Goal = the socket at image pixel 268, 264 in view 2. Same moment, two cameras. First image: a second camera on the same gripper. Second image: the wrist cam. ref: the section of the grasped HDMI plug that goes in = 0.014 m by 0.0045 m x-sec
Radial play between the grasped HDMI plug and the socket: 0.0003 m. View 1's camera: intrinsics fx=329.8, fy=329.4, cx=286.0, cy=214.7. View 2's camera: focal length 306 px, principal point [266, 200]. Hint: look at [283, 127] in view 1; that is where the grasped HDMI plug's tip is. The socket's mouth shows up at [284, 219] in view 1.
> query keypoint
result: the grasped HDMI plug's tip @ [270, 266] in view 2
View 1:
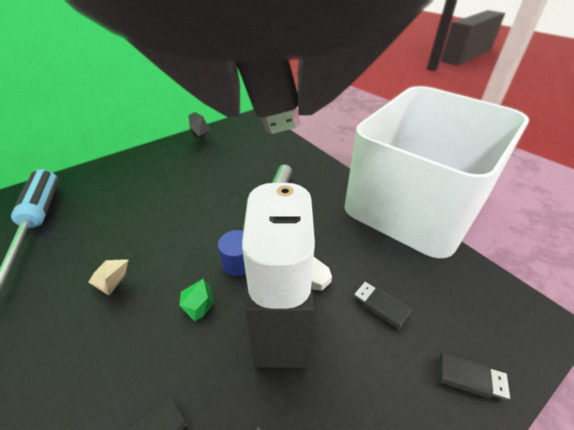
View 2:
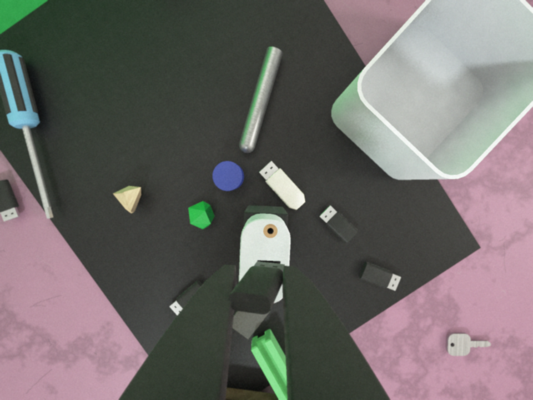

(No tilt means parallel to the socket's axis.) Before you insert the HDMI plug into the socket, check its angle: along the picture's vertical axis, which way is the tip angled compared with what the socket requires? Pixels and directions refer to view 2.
Up

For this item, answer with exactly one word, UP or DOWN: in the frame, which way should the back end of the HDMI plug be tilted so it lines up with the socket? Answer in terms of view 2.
UP
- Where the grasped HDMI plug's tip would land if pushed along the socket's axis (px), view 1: [284, 205]
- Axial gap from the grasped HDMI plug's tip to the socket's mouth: 41 mm

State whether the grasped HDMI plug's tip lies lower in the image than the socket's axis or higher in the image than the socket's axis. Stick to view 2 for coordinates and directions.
Higher
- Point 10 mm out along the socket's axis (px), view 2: [269, 269]
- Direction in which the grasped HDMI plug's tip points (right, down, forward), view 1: [0.25, 0.61, 0.75]
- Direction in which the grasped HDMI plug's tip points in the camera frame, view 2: [0.25, -0.18, 0.95]
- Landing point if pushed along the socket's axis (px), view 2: [269, 248]

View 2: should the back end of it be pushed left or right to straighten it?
right

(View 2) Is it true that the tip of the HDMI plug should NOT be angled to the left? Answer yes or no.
no

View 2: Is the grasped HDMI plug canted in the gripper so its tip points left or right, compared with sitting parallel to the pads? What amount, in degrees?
14 deg right
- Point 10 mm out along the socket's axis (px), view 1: [284, 203]
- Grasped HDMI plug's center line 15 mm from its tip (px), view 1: [273, 94]
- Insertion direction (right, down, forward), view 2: [-0.01, -0.06, 1.00]
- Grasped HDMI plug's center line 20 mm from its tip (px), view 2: [259, 285]

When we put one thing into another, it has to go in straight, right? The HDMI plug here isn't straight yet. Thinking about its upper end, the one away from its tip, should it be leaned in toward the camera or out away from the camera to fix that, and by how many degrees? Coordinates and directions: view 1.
Out away from the camera, 8 degrees.

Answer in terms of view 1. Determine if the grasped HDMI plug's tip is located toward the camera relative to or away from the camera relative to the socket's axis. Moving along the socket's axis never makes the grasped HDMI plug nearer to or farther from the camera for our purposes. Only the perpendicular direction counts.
Away

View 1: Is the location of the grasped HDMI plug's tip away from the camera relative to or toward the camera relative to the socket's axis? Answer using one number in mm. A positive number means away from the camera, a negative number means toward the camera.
10
